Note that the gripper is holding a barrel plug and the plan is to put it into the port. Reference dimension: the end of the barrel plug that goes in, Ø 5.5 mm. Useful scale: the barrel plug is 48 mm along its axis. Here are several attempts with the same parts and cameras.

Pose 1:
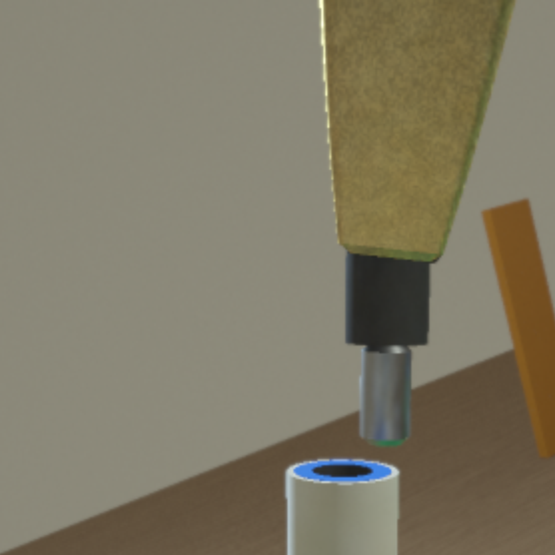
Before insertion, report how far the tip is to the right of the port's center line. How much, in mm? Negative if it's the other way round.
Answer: +4.4
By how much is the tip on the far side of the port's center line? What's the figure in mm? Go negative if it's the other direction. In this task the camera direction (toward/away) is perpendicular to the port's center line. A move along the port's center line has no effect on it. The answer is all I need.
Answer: +10.3
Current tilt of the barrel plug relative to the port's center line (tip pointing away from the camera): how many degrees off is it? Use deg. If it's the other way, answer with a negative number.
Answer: 0
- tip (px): (384, 443)

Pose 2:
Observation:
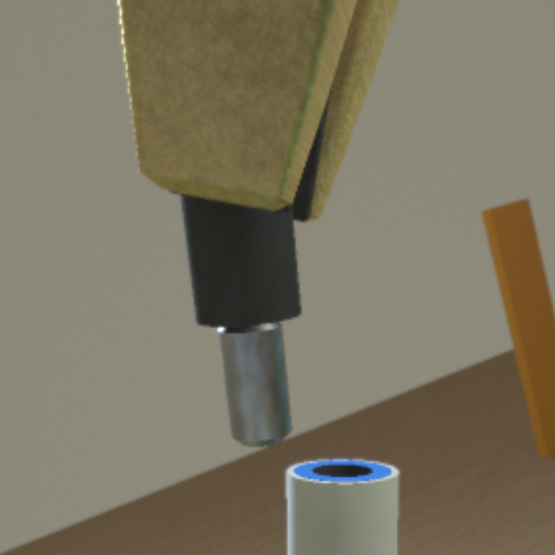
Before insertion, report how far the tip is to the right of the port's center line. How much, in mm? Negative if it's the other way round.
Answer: -7.6
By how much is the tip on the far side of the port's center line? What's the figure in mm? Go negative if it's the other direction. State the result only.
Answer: -8.9
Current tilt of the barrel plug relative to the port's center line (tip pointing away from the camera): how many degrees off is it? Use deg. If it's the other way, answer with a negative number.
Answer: +6
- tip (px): (262, 440)

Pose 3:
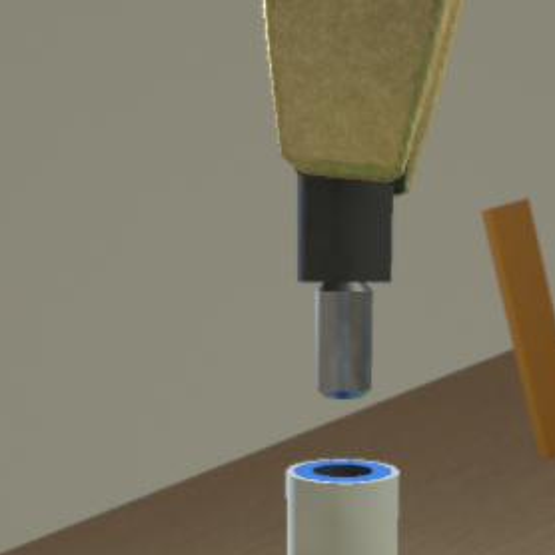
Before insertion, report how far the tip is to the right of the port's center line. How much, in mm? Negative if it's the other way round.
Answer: 0.0
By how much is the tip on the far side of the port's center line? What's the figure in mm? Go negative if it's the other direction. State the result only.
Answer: 0.0
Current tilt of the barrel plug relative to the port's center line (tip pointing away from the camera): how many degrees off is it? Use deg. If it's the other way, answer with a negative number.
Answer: 0
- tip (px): (343, 396)

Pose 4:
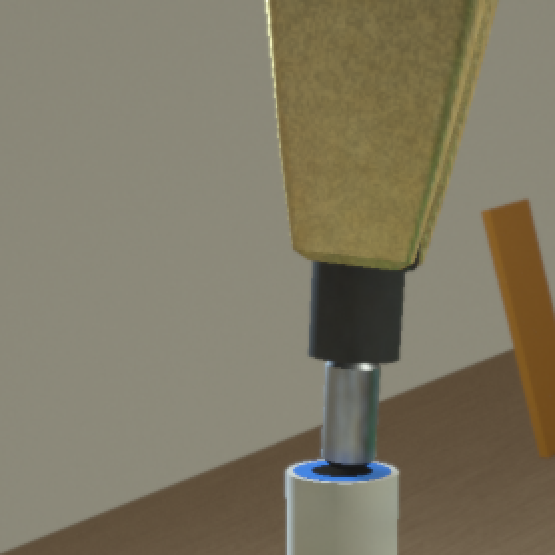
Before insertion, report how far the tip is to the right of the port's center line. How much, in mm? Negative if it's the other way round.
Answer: +0.5
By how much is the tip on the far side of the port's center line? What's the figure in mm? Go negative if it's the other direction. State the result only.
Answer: +1.5
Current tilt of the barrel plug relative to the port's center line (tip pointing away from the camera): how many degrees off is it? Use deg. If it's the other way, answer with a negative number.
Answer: +3
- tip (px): (348, 465)

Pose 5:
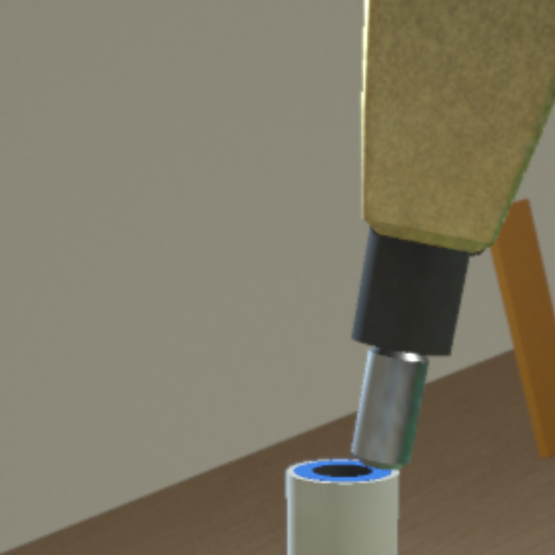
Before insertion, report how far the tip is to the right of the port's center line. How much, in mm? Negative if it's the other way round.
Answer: +3.5
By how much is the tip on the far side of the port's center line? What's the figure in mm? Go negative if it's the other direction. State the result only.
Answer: -7.1
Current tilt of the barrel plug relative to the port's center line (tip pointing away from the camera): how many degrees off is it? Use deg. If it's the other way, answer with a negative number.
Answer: +2
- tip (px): (379, 464)

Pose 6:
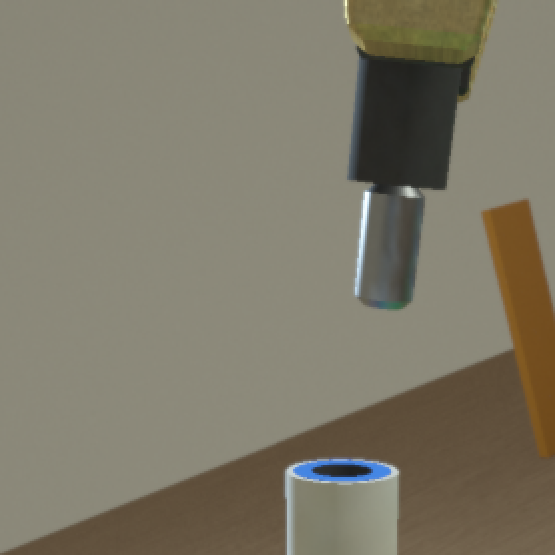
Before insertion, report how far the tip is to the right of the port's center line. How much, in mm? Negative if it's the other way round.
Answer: +3.7
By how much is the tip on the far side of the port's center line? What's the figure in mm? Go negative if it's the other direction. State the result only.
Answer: -1.8
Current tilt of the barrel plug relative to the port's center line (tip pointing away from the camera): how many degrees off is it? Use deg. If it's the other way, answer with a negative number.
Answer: +6
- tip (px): (383, 306)

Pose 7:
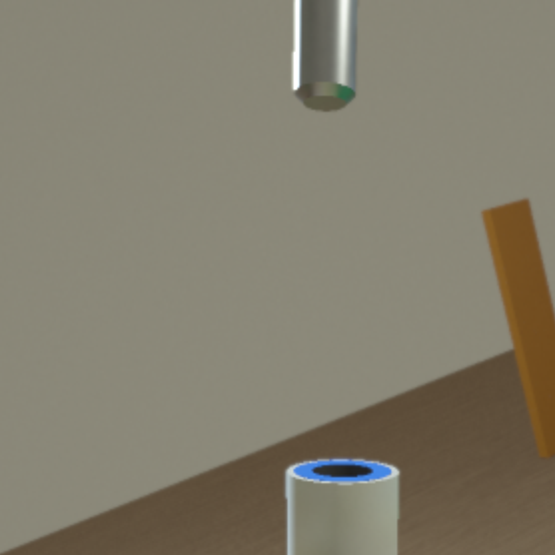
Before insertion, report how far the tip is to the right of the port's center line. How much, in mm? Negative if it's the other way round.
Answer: -1.9
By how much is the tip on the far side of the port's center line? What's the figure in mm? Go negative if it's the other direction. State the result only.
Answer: -2.8
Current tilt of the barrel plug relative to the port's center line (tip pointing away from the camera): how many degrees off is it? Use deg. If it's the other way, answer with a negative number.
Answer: -11
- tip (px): (324, 103)

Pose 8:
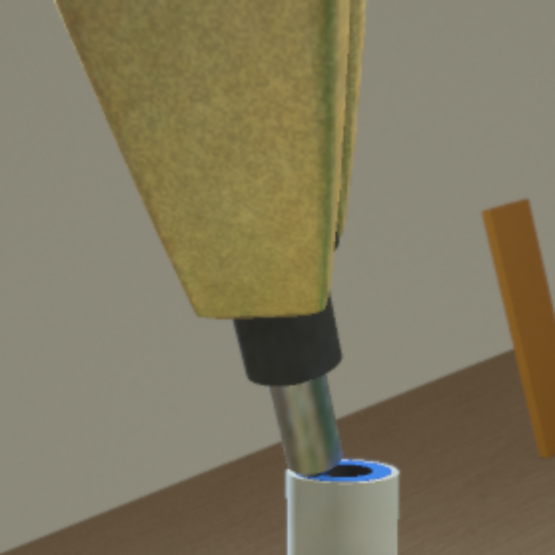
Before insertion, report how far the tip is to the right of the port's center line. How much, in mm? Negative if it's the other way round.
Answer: -2.6
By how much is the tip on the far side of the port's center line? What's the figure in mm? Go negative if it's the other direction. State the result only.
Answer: -2.1
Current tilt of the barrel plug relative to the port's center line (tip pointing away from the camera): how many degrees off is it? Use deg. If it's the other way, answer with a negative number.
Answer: +17
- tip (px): (316, 467)
